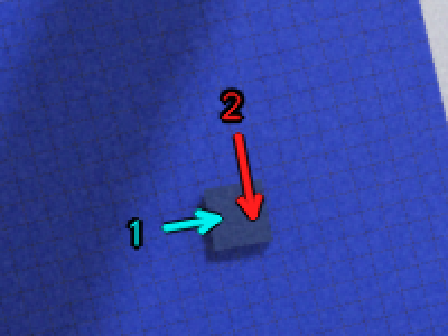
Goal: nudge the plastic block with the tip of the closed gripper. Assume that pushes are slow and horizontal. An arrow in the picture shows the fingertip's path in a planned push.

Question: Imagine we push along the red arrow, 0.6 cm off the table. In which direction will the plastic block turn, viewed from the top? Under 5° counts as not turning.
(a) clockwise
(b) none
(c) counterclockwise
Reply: a
